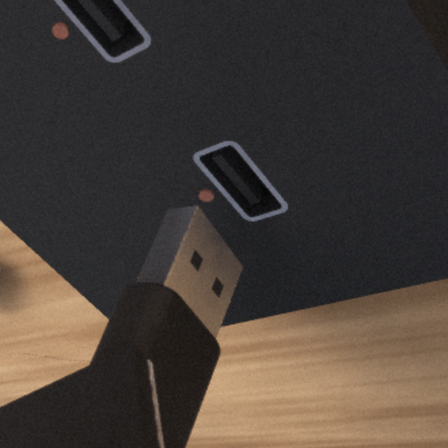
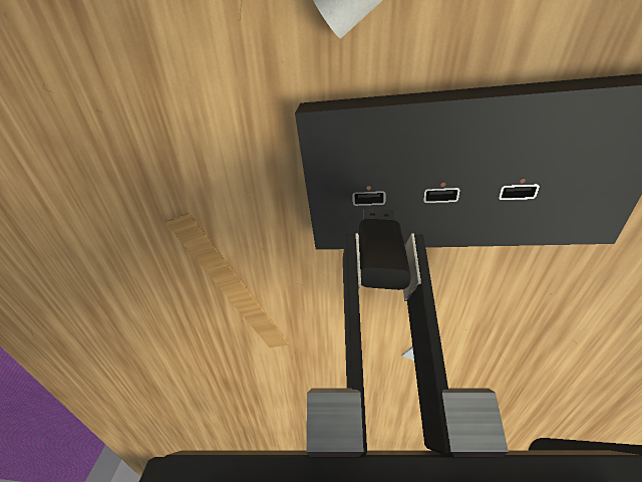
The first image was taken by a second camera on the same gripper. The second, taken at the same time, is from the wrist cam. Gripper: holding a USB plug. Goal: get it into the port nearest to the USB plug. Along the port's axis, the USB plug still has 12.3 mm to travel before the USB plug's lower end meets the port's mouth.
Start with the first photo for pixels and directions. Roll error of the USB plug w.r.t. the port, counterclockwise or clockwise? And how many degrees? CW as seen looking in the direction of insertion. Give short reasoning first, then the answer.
Across its tip, its midline runs from (190, 239) to (222, 236)
Matched to the port, that would run from (191, 240) to (221, 234)
So it's rolled about 6° clockwise
Answer: Clockwise, 6°
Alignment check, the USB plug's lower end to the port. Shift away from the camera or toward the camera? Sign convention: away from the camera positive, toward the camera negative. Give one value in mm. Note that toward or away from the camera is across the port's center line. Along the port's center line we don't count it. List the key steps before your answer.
The first photo: tip at (206, 237), port at (241, 182)
The second photo: tip at (378, 213), port at (369, 198)
Let g be the gap along the axis, d the offset away from the first photo's camera, and s the offset to the right in the first photo
s ≈ -2.5 mm
In the first photo it looks 7.2 mm out along the axis: 0.74 g + 0.68 d + 0.01 s = 7.2
In the second photo it looks 6.3 mm out along the axis: 0.51 g - 0.58 d + 0.63 s = 6.3
Solving: g = 12.3 mm, d = -2.8 mm
Answer: +2.8
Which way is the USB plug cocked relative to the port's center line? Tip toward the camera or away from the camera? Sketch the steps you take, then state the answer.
Tip at (206, 237)
10 mm back along its center line: (179, 304)
If it were straight, that would be at (188, 303)
The difference has a component of 4.3 px away from the camera
At about 4.87 px/mm, that's 4.3 / 4.87 = 0.9 mm
Its rear end leans asin(0.9 / 10) = 5° that way, so its tip points toward the camera
Answer: Toward
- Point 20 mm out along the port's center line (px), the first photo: (210, 305)
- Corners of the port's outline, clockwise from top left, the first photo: (197, 157), (231, 143), (284, 207), (249, 218)
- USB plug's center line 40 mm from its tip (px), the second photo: (383, 270)
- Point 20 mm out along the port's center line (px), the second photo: (369, 225)
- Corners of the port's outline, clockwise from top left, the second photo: (354, 193), (383, 192), (383, 203), (354, 204)
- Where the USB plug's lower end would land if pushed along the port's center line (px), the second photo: (377, 198)
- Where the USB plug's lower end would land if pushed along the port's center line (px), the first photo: (225, 164)
